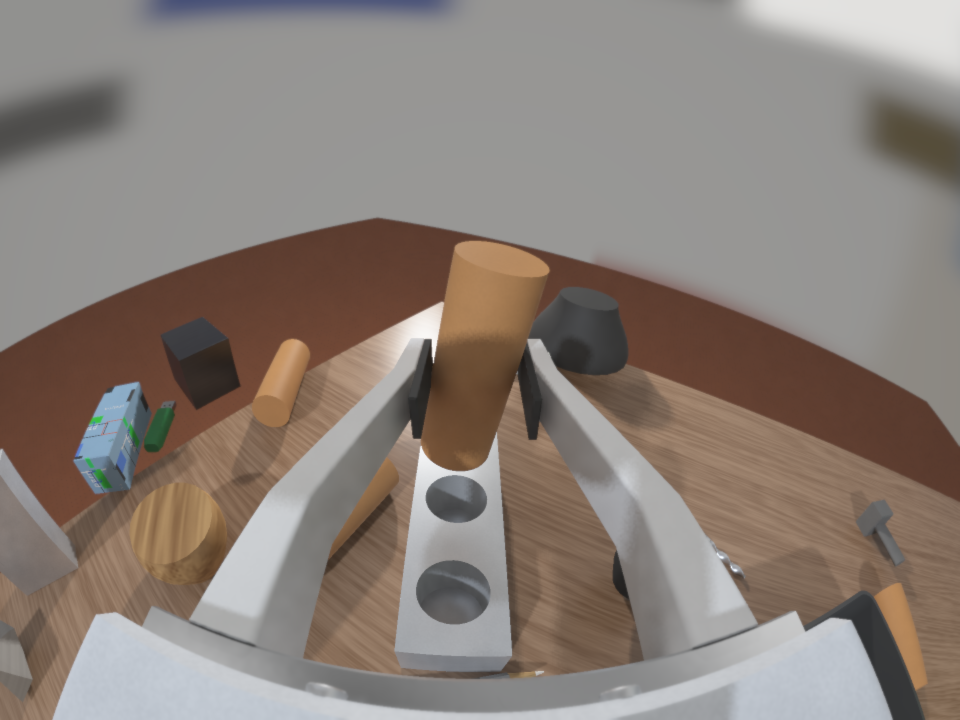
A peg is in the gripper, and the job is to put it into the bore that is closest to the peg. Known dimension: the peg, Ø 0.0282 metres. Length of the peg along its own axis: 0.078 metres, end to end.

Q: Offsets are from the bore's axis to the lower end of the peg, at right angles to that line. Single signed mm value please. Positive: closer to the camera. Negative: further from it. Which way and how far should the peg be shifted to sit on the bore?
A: -1.7
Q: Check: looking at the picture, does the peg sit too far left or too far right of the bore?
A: Too far left
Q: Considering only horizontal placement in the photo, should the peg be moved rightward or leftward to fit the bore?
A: It should be moved rightward.
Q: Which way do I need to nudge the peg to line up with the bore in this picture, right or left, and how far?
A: Right, 2.4 mm
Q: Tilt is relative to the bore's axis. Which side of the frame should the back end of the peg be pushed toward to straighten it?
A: Left
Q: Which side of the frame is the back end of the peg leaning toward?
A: Right
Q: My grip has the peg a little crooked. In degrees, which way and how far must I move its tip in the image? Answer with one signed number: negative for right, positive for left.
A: -6.5°
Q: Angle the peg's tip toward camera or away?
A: toward
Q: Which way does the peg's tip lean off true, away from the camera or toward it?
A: Away
